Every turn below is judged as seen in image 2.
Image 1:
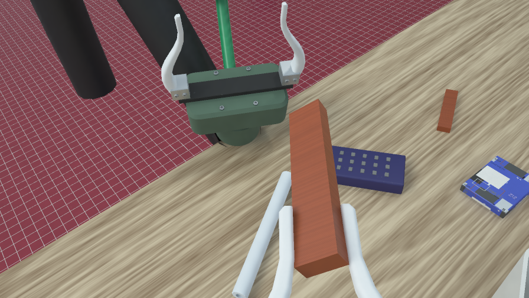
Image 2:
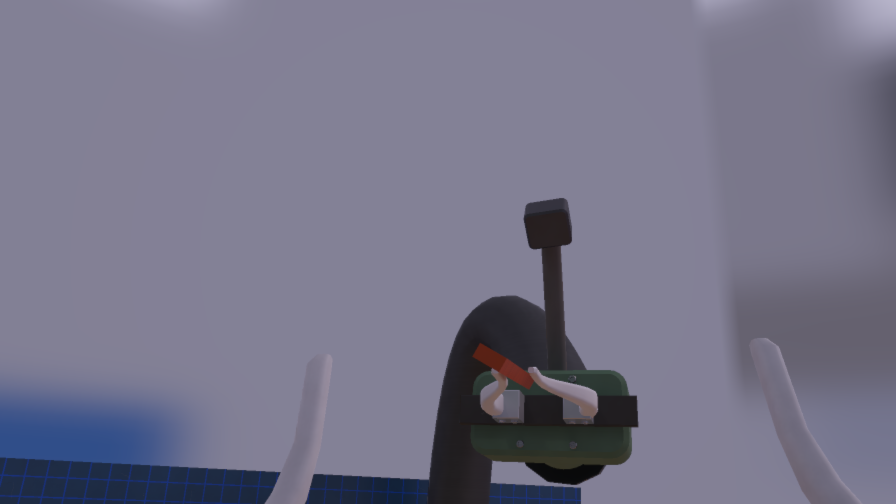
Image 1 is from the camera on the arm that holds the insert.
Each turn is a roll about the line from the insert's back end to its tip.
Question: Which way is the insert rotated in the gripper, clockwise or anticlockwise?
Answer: clockwise
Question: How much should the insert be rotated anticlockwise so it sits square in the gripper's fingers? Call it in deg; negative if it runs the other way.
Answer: 30
